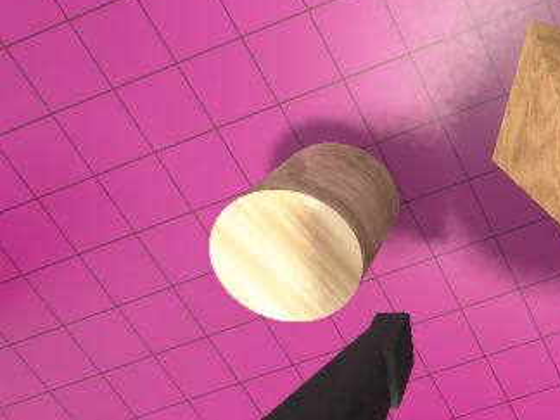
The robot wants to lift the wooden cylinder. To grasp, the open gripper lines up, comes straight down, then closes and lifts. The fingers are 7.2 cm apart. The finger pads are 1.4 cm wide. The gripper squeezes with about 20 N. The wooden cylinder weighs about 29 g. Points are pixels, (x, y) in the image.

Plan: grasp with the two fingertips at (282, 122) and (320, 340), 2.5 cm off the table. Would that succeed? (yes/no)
yes
